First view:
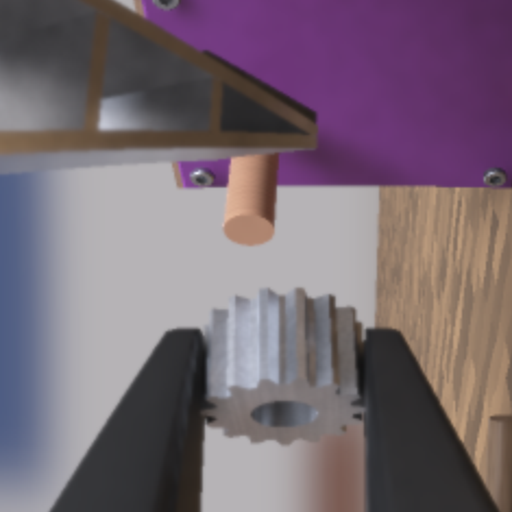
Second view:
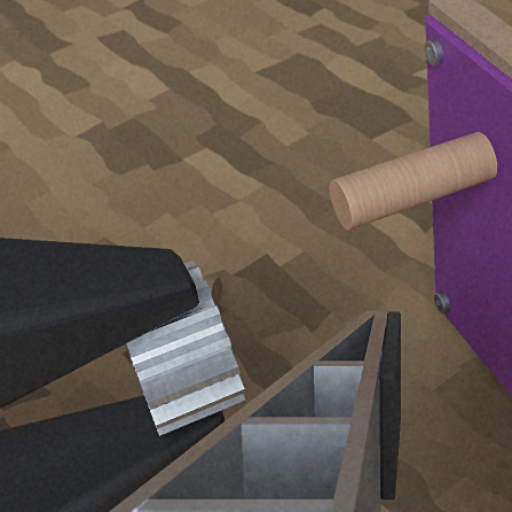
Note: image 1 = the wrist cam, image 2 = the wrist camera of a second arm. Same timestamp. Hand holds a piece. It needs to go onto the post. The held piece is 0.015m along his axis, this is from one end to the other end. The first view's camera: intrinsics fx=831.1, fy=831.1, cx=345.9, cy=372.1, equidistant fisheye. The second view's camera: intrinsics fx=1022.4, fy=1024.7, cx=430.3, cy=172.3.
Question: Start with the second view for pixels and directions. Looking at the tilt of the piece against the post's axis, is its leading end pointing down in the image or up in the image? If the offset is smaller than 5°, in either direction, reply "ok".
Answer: ok
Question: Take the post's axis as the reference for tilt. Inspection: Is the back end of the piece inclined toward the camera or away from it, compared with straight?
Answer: The back end is inclined 3.1° away from the camera.
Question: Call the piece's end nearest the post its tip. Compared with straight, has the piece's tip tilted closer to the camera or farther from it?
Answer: Closer to the camera.
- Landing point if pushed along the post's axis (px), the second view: (369, 273)
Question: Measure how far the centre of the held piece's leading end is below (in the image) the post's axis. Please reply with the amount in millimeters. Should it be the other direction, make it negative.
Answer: 13.7
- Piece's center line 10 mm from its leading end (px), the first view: (283, 385)
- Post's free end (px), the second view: (340, 205)
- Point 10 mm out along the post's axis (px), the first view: (245, 272)
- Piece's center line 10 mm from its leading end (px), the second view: (162, 352)
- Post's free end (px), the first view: (248, 230)
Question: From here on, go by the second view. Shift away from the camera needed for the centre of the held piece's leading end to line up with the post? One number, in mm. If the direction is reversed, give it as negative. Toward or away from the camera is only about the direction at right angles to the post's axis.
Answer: 2.8
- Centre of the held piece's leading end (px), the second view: (218, 330)
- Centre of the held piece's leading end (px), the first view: (282, 329)
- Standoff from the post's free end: 29.0 mm
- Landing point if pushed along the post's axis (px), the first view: (289, 192)
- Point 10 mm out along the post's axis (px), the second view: (290, 222)
